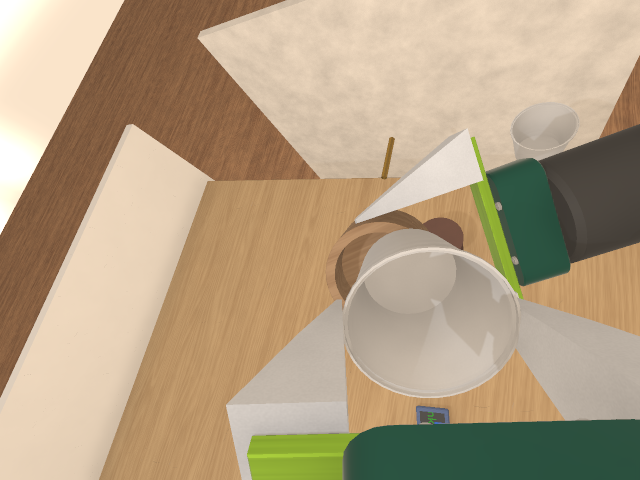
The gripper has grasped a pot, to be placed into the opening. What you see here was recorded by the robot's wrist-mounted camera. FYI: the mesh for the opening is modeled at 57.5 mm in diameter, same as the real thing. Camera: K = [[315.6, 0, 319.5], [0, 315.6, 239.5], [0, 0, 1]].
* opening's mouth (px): x=380, y=278
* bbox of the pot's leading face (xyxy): [362, 229, 457, 314]
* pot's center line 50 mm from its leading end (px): x=425, y=321
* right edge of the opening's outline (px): x=430, y=285
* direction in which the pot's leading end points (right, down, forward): [0.12, -0.31, 0.94]
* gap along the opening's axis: 5 mm
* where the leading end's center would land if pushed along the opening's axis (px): x=408, y=270
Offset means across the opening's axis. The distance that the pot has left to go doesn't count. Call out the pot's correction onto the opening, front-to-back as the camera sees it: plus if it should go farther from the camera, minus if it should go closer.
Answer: +8 mm
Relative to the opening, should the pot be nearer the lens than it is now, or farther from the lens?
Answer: Farther
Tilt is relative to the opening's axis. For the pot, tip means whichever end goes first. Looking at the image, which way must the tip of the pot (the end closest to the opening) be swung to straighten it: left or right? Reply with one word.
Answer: right
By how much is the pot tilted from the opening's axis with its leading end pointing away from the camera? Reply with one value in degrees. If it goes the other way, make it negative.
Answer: -1
